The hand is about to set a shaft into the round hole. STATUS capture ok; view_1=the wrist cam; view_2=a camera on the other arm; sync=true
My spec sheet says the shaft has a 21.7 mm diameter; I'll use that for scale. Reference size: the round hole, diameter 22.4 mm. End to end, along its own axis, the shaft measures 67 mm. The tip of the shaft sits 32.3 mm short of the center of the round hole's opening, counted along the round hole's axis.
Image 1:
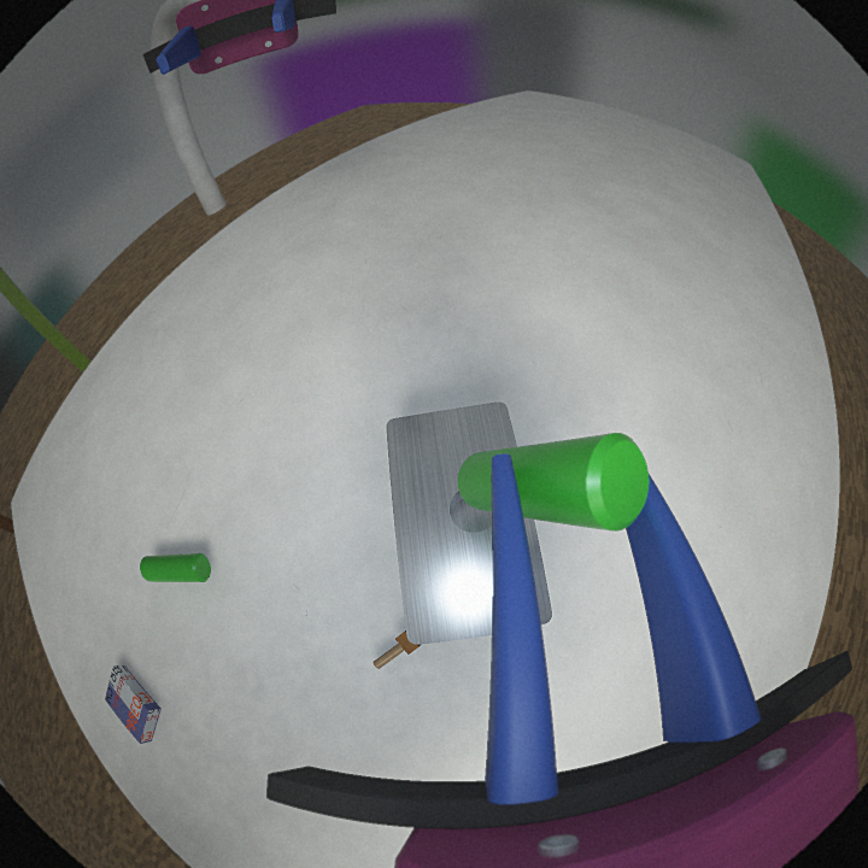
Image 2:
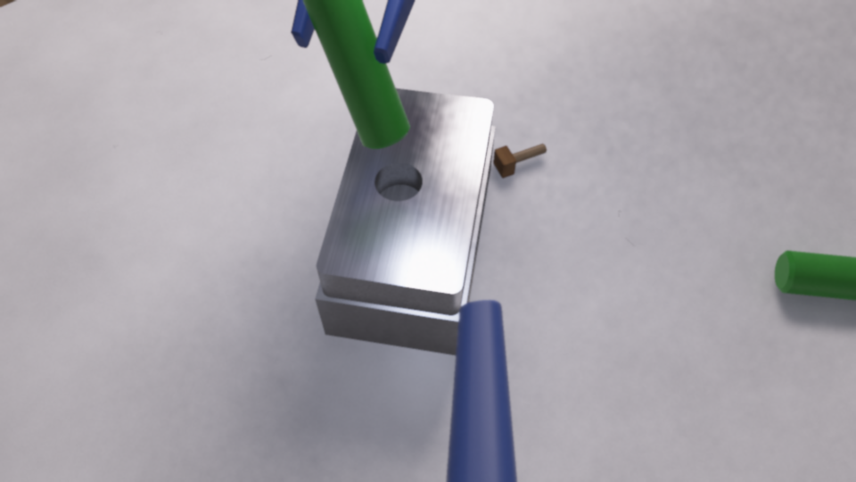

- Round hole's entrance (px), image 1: (473, 508)
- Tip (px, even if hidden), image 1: (481, 480)
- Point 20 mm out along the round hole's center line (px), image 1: (474, 496)
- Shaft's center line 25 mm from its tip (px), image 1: (519, 481)
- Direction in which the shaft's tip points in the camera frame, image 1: [-0.35, 0.12, 0.93]
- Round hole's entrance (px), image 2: (398, 181)
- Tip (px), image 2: (387, 138)
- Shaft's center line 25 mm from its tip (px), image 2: (366, 84)
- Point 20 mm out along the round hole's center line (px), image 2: (396, 154)
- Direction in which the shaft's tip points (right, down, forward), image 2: [0.32, 0.82, 0.48]
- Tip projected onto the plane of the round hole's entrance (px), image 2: (391, 184)
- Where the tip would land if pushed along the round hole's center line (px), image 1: (479, 502)
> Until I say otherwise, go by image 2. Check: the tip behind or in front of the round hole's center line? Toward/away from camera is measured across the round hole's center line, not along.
In front
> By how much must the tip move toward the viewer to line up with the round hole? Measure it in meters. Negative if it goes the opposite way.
-0.002
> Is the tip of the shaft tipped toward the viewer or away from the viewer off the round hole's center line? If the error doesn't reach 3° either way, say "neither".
Toward
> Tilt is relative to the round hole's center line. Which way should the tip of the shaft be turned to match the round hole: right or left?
Left
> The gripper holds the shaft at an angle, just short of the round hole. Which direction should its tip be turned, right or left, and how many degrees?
Left, 16.4 degrees
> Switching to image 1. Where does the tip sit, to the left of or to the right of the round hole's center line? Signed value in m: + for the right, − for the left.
0.003
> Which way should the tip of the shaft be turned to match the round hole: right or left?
Right
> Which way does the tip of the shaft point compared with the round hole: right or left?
Left
